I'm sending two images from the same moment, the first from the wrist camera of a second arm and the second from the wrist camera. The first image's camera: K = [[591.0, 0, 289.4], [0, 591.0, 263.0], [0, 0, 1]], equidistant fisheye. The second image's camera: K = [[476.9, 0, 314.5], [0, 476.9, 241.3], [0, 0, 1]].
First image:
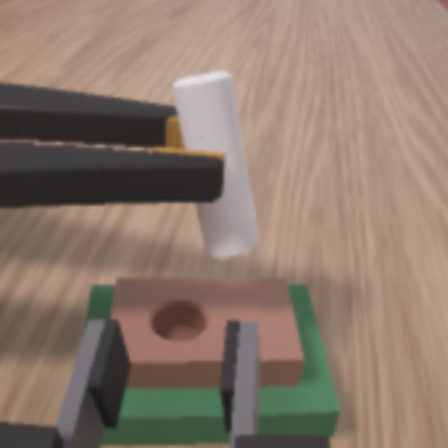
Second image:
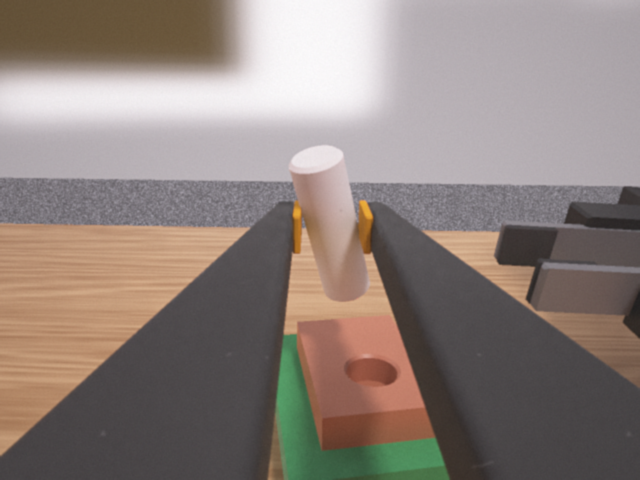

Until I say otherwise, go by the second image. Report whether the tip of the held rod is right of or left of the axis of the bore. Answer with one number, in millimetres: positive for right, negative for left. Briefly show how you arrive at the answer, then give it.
Tip at [347, 288], bore at [372, 369]
Gap along the axis ≈ 20.0 mm
Pushed straight in, it lands at [345, 345]
Its miss has a component of 27.7 px left
Scale that way ≈ 3.27 px/mm
Offset = 27.7 / 3.27 = 8.5 mm
Answer: -8.5
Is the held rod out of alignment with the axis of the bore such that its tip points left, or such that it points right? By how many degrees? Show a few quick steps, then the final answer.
Tip at [347, 288]
30 mm back along its center line: [326, 205]
If it were straight, that would be at [350, 192]
The difference has a component of 21.6 px left
At about 3.59 px/mm, that's 21.6 / 3.59 = 6.0 mm
Its back end leans asin(6.0 / 30) = 12° that way, so its tip points right
Answer: right, 12°
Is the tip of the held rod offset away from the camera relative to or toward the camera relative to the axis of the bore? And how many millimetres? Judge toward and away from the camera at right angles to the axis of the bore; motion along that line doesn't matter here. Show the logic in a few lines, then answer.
The second image: tip at [347, 288], bore at [372, 369]
The first image: tip at [233, 249], bore at [178, 320]
Let g be the gap along the axis, d the offset away from the second image's camera, and s the offset to the right in the second image
s ≈ -8.5 mm
In the second image it looks 23.2 mm out along the axis: 0.83 g + 0.56 d + 0.02 s = 23.2
In the first image it looks 14.0 mm across the axis (right is positive): 0.96 d - 0.27 s = 14.0
Solving: g = 19.9 mm, d = 12.2 mm
Answer: away, 12.2 mm
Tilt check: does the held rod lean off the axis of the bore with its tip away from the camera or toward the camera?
away
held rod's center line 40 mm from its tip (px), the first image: [204, 95]
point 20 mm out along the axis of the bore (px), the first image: [178, 260]
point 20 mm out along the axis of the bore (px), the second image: [375, 308]
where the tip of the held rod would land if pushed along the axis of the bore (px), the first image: [229, 307]
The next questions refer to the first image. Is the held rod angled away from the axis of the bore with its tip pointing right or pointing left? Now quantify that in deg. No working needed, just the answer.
right, 13°
